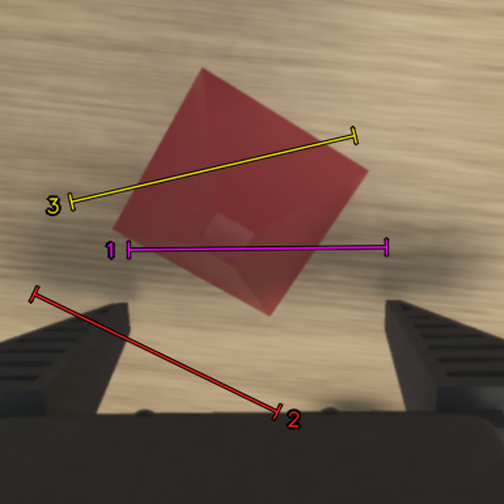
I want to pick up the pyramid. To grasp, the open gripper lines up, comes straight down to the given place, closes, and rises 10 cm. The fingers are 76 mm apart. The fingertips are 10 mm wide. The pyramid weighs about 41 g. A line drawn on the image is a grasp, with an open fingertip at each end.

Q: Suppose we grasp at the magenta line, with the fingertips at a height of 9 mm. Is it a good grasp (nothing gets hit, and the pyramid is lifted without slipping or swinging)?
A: No.
